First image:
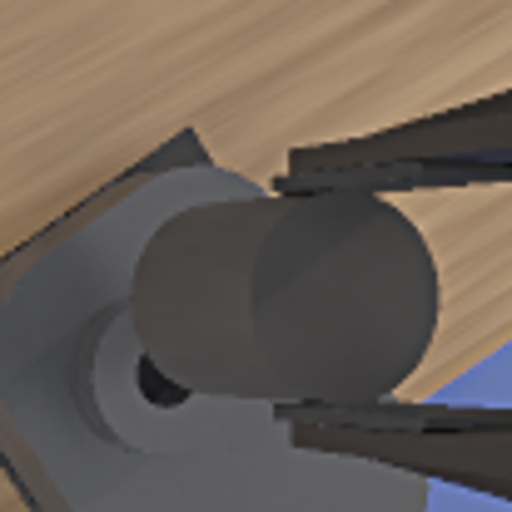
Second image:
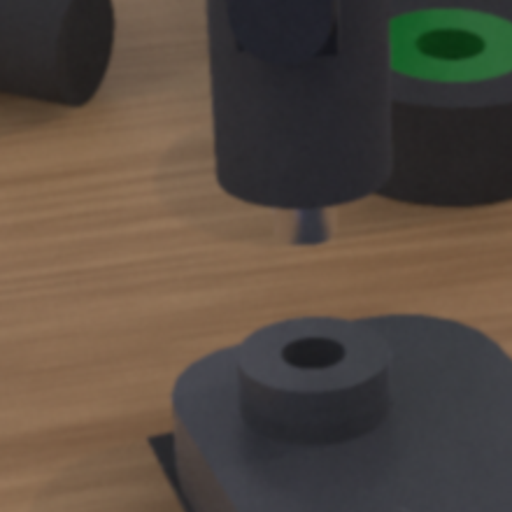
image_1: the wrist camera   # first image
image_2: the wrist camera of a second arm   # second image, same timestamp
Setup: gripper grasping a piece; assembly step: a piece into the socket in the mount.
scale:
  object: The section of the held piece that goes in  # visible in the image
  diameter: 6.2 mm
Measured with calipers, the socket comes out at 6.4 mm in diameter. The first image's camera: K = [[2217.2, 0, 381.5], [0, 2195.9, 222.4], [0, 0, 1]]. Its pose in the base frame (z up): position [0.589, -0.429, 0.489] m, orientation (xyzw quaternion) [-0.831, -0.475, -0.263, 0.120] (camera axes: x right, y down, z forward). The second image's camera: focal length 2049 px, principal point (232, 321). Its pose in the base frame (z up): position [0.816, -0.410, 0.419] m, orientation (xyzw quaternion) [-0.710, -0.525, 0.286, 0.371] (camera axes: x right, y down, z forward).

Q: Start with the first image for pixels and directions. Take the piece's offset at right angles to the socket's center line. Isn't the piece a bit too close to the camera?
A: Yes

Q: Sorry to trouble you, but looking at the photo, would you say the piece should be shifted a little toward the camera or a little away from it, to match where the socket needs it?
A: away

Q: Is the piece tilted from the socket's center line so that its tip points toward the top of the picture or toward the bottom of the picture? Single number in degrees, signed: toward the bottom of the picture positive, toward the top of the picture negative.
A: 0

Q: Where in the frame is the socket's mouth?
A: (167, 374)

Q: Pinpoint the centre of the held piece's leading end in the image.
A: (188, 299)

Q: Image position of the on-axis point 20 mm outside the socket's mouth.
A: (263, 380)

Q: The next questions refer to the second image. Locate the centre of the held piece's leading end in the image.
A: (305, 232)

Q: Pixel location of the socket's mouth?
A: (313, 353)

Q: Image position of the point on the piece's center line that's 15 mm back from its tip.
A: (300, 92)

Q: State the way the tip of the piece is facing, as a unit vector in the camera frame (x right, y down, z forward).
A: [0.05, 0.88, 0.48]

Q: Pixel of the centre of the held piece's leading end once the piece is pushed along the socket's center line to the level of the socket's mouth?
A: (308, 316)

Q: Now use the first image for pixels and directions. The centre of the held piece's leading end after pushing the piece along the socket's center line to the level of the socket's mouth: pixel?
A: (145, 299)

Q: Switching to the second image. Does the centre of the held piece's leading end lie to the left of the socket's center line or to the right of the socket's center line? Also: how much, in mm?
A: Left, 0.3 mm

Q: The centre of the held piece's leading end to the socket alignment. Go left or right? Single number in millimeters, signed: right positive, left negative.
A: +0.3

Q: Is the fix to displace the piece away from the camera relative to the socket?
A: No
